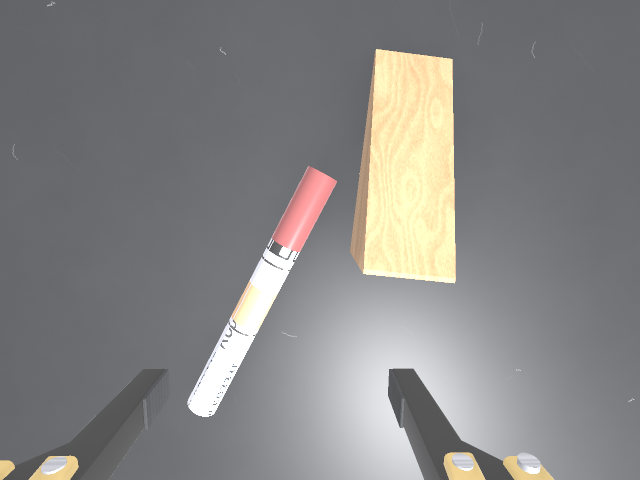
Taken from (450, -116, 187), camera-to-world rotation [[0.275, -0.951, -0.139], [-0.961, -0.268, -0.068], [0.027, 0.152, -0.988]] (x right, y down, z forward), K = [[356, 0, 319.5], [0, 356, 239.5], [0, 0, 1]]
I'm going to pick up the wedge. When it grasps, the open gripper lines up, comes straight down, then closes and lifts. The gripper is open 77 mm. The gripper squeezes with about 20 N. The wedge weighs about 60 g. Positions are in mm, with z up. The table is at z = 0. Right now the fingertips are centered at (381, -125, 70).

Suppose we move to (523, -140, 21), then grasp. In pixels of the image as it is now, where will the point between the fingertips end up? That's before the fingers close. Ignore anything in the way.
(405, 39)

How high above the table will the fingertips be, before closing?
21 mm

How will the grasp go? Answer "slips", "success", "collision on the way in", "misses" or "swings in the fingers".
misses
